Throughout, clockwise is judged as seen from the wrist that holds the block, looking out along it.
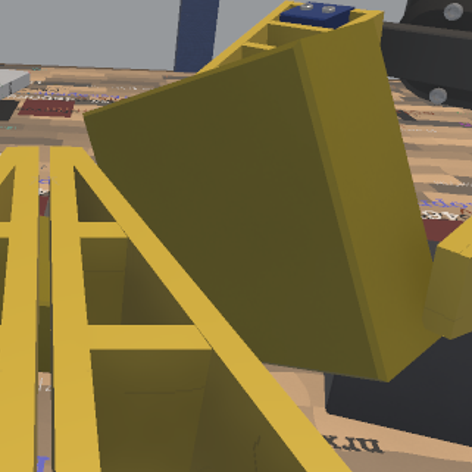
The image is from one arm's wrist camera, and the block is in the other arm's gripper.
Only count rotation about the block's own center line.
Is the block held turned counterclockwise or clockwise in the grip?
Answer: clockwise
